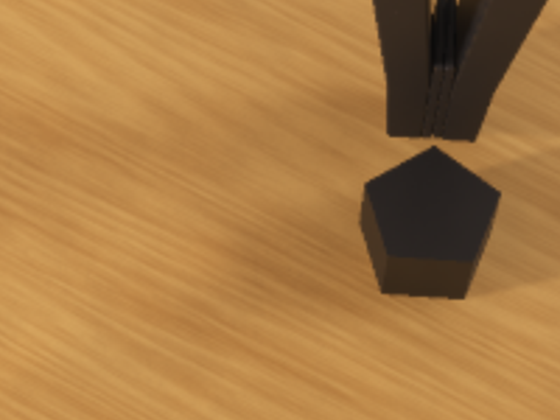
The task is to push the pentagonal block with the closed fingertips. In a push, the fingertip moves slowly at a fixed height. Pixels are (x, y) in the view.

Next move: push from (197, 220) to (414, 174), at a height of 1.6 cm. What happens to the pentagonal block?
It slides, and turns clockwise by about 30° (seen from above).
